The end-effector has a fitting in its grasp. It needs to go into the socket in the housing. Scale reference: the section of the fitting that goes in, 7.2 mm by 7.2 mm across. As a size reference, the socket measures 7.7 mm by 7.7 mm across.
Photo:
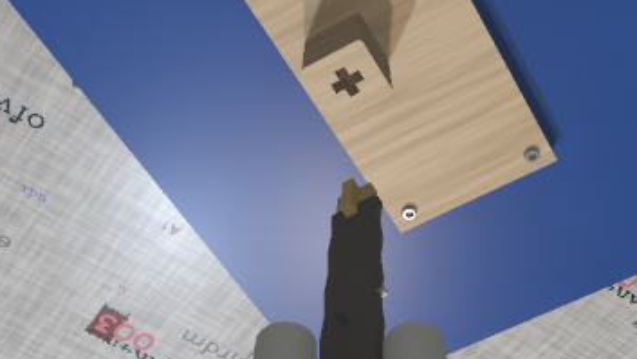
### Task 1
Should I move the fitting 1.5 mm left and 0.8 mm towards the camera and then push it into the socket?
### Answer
No. Swing the fitting's back end 2° right and 4° away from the camera, pivoting on its leading end. Then make that move, and guide it straight in.

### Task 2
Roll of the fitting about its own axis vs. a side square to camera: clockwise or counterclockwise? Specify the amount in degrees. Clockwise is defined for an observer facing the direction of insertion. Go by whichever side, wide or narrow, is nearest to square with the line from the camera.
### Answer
counterclockwise, 32°
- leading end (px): (357,194)
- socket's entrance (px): (347,82)
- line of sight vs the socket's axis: 27°
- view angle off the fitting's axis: 31°
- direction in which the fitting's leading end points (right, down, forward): [0.03, -0.35, 0.94]
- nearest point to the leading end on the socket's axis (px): (348,190)
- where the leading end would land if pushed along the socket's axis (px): (353,85)
